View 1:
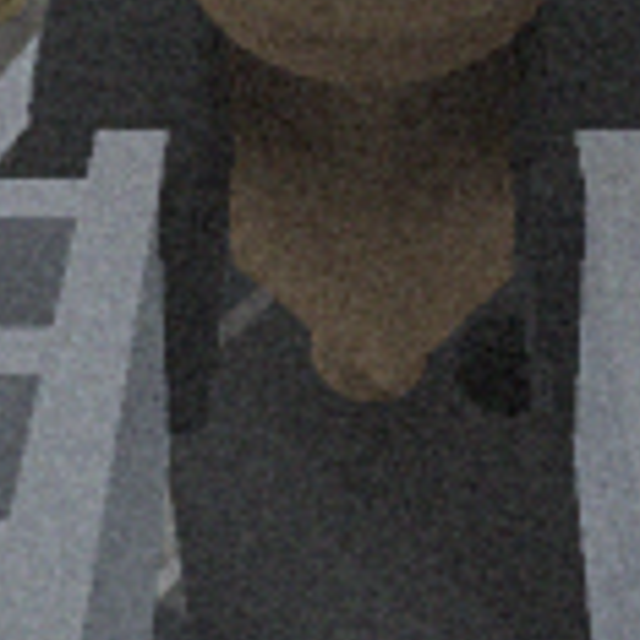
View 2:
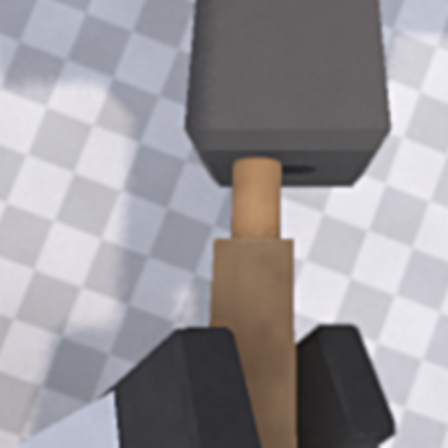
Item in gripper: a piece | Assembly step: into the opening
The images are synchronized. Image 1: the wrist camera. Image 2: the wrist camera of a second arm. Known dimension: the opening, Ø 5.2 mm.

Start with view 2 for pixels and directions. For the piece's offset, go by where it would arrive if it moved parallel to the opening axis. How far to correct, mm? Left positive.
-4.0 mm
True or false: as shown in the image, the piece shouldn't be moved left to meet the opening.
True
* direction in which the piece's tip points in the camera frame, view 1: [0.00, 0.55, 0.84]
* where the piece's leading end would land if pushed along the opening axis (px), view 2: (257, 160)
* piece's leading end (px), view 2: (257, 162)
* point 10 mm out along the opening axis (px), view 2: (295, 274)
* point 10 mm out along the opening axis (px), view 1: (523, 247)
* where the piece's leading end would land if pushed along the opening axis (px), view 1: (371, 355)
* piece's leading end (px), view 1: (371, 353)
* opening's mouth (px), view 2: (293, 169)
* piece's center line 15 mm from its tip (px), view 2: (253, 337)
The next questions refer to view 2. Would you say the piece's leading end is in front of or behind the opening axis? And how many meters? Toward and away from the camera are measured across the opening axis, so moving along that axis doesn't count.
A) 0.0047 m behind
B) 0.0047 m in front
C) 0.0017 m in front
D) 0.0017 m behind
B
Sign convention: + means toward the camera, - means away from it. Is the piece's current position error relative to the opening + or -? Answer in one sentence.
The error is +.
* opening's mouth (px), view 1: (512, 362)
